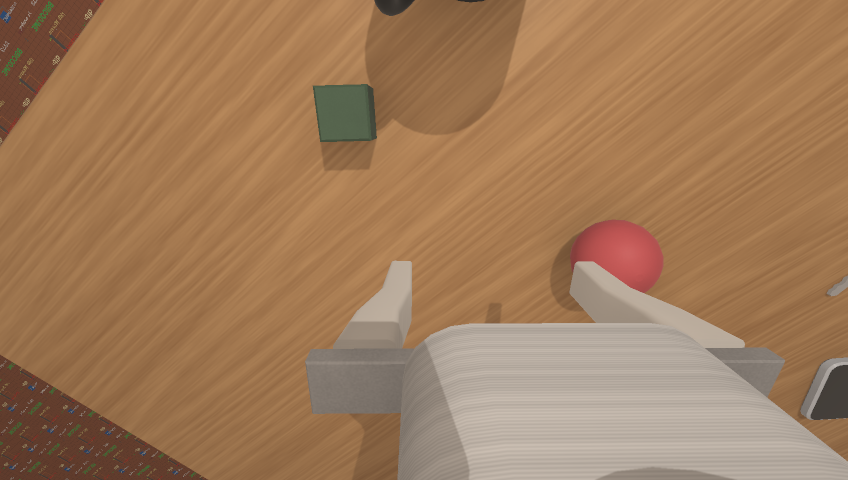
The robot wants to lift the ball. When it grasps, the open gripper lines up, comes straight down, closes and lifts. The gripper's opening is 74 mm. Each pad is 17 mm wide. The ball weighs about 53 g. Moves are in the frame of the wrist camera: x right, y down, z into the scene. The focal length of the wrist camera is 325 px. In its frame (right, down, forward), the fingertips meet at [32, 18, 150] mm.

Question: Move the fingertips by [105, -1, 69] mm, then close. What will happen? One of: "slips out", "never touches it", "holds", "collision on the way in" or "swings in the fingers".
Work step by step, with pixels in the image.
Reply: Open fingertips: [572, 264] and [680, 265]
Their height above the table: 34 mm
Way in: clear.
The fingers overlap it by 21 mm from their tips.
Width at the pads: 52 mm
Once gripped, the pads press on it about 10° from head-on.
Weight: about 53 g
Center of mass: [613, 259], 1 mm horizontally from the middle of where it's gripped
The pads can hold that.
Answer: holds

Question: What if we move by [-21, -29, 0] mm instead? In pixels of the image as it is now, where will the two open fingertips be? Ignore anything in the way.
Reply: [365, 214] and [526, 215]
